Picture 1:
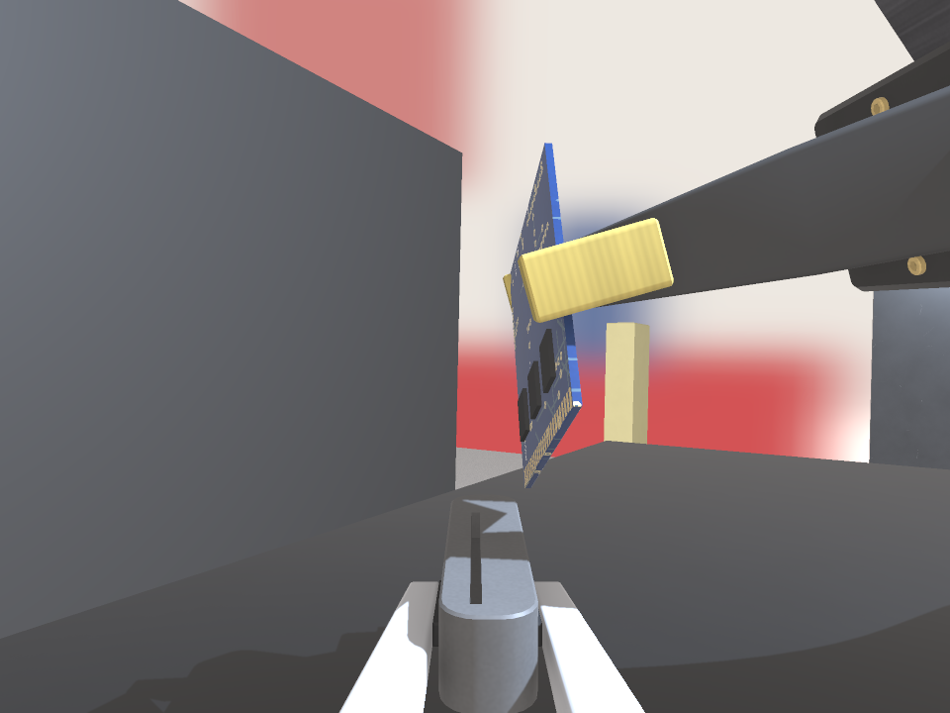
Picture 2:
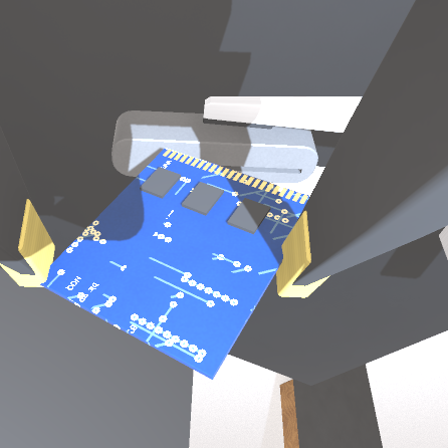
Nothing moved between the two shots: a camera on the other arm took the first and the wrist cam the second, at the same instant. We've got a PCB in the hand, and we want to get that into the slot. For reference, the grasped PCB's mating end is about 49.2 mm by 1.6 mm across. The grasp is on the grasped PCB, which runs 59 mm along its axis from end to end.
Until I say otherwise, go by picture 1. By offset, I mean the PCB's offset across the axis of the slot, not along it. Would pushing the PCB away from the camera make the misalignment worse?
Yes
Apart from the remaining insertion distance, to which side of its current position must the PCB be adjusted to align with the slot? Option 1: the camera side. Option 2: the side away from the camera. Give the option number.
1
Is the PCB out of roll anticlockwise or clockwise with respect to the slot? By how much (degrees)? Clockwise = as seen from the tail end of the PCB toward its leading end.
anticlockwise, 6 deg
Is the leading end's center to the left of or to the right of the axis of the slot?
right
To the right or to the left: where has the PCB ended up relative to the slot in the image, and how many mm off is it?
To the right, 14.5 mm
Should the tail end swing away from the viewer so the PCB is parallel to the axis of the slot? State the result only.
no
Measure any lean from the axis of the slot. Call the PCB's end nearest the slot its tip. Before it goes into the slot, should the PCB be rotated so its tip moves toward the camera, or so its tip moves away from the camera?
It should be rotated so its tip moves away from the camera.
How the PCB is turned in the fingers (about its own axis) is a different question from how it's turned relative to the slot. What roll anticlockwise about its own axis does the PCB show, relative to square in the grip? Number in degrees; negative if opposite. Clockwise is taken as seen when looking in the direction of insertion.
+7
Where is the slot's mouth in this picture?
[475, 549]
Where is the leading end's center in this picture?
[548, 454]
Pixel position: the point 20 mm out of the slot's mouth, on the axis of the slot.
[475, 450]
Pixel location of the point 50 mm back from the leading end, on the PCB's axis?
[530, 249]
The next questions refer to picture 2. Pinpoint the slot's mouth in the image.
[230, 168]
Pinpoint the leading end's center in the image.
[236, 172]
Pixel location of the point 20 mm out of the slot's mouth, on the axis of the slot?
[233, 210]
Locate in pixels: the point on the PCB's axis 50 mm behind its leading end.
[139, 296]
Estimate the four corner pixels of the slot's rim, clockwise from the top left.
[158, 162], [302, 169], [300, 173], [158, 167]
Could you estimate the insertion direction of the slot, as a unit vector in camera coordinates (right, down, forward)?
[0.02, -0.79, 0.61]
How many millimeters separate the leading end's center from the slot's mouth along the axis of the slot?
19.0 mm
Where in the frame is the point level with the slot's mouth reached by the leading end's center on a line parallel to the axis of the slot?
[232, 132]
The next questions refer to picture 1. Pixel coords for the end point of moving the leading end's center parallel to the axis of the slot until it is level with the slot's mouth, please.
[548, 547]
